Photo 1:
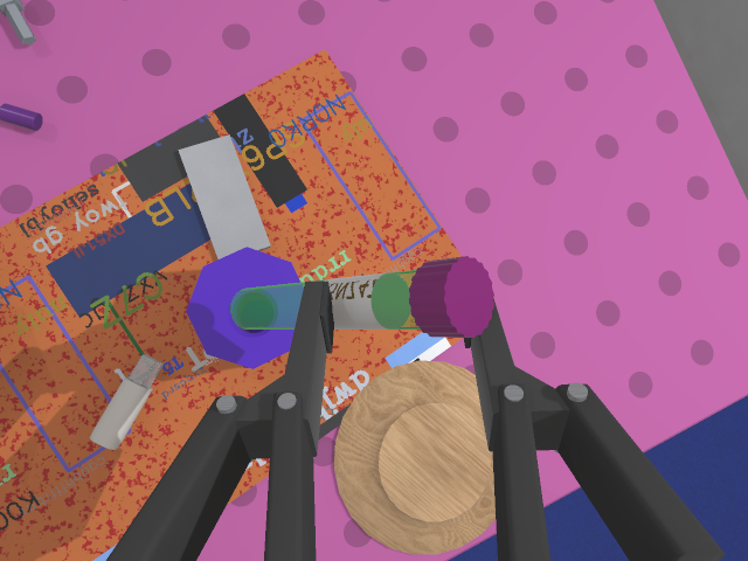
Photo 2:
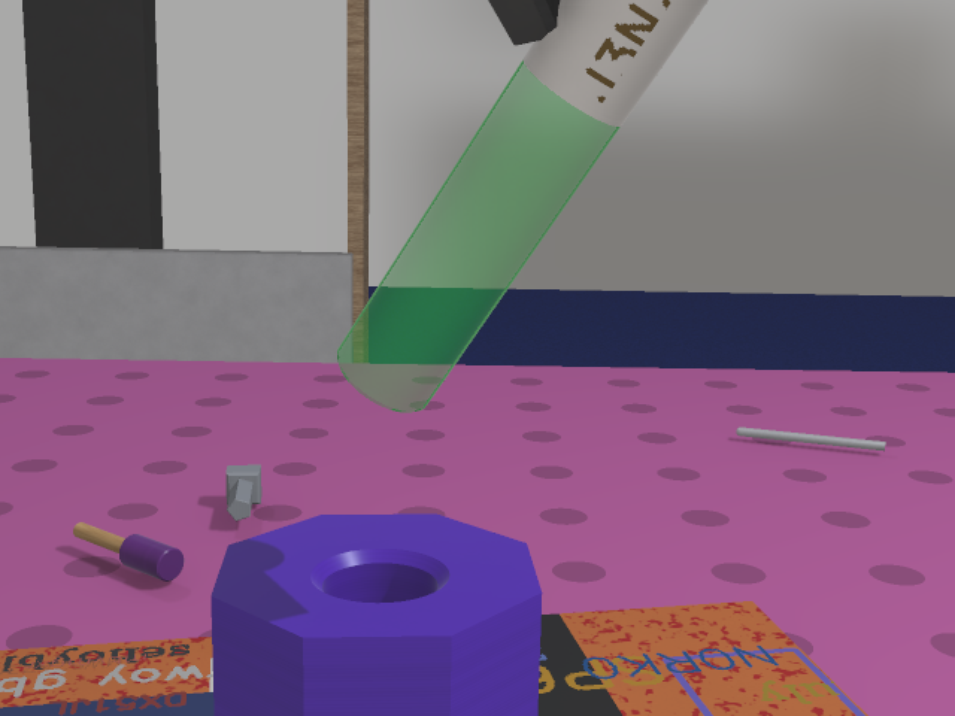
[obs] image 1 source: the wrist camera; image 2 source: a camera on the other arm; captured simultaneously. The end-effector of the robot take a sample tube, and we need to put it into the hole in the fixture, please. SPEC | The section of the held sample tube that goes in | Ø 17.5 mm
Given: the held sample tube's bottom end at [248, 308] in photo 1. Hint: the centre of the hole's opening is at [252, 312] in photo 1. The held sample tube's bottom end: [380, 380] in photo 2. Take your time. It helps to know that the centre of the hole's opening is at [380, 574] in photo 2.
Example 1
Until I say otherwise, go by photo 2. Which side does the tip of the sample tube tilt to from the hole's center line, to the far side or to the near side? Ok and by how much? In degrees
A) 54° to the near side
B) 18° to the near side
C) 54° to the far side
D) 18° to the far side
D
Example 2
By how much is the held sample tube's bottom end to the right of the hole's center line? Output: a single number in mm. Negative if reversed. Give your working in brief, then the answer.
Tip at [380, 380], hole at [380, 574]
Gap along the axis ≈ 34.6 mm
Pushed straight in, it lands at [379, 575]
Its miss has a component of 0.8 px left
Scale that way ≈ 5.8 px/mm
Offset = 0.8 / 5.8 = 0.1 mm
Answer: -0.1
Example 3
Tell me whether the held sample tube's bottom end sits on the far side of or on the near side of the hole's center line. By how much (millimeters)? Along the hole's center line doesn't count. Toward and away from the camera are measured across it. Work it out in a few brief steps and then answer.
Tip at [380, 380], hole at [380, 574]
Gap along the axis ≈ 34.6 mm
Pushed straight in, it lands at [379, 575]
Its miss has a component of 0.7 px to the near side
Scale that way ≈ 2.26 px/mm
Offset = 0.7 / 2.26 = 0.3 mm
Answer: Near side, 0.3 mm
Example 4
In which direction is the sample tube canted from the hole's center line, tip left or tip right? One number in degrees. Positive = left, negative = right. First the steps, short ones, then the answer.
Tip at [380, 380]
50 mm back along its center line: [545, 133]
If it were straight, that would be at [381, 72]
The difference has a component of 158.8 px right
At about 6.48 px/mm, that's 158.8 / 6.48 = 24.5 mm
Its back end leans asin(24.5 / 50) = 29° that way, so its tip points left
Answer: 29
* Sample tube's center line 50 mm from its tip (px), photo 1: [320, 304]
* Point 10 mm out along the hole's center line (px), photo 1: [251, 311]
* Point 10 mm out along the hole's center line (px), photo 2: [380, 519]
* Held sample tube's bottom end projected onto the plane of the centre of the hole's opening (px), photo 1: [253, 313]
